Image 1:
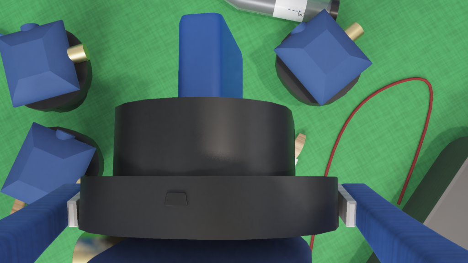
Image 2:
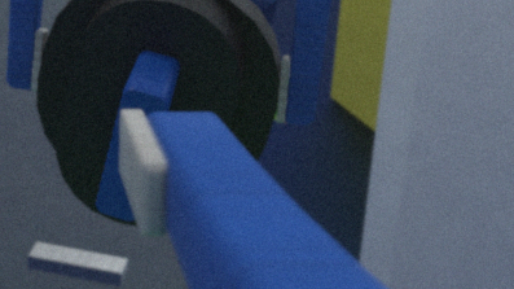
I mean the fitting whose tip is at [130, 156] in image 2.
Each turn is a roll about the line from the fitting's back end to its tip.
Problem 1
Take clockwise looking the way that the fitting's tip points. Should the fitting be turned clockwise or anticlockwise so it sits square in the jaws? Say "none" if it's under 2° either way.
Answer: Clockwise
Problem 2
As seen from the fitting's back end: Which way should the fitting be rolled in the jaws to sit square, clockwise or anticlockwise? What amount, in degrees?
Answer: 10° clockwise
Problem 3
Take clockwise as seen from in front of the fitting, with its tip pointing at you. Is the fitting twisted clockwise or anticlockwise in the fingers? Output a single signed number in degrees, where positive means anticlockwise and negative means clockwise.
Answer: -10
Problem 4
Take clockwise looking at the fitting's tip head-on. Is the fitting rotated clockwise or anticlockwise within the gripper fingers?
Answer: Clockwise
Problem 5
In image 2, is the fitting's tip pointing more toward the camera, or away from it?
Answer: Toward
